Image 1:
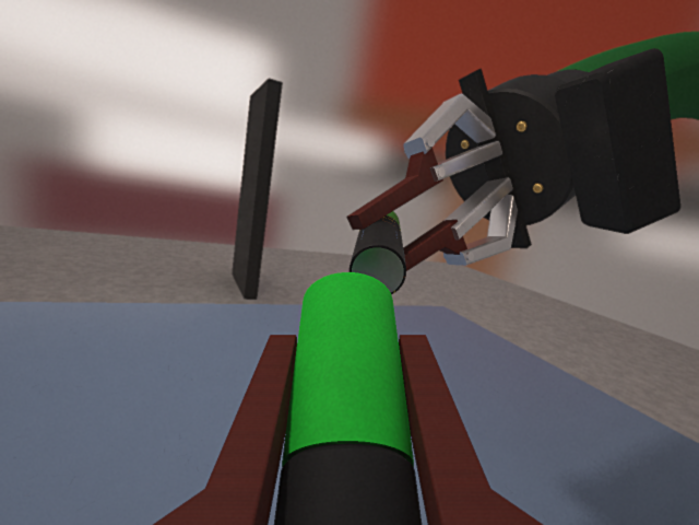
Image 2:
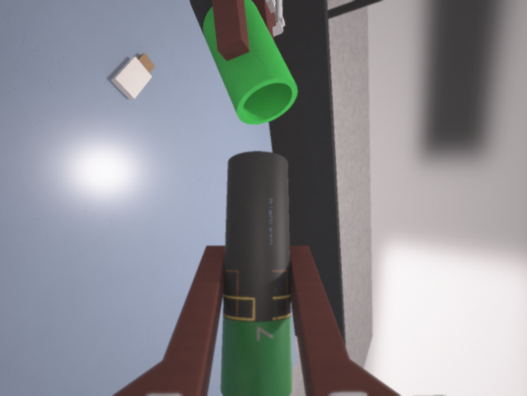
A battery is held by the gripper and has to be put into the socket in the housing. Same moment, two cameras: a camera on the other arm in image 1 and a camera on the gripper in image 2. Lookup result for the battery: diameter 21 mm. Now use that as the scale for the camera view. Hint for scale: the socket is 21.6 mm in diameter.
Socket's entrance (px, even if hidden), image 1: [347, 305]
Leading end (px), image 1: [377, 272]
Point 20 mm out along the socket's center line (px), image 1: [347, 260]
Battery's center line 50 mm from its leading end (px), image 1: [379, 235]
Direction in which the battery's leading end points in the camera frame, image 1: [-0.10, 0.36, -0.93]
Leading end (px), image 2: [257, 162]
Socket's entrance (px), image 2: [267, 103]
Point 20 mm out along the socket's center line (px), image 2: [286, 145]
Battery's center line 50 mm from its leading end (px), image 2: [256, 314]
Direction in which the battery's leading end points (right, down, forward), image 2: [0.00, -0.97, 0.23]
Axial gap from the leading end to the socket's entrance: 25.1 mm
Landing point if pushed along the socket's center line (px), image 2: [233, 105]
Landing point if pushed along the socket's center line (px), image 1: [382, 327]
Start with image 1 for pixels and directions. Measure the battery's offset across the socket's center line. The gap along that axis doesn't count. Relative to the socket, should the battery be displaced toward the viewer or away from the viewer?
Toward the viewer
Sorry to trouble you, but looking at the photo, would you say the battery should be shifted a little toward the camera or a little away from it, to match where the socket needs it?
toward
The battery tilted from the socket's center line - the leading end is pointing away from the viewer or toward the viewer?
Toward
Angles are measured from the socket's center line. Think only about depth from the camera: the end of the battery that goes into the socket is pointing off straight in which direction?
Toward the camera
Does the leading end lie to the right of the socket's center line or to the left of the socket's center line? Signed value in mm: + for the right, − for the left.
10.0
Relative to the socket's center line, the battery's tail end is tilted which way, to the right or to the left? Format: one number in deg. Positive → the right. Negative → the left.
5
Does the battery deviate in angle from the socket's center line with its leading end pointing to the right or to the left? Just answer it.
Left
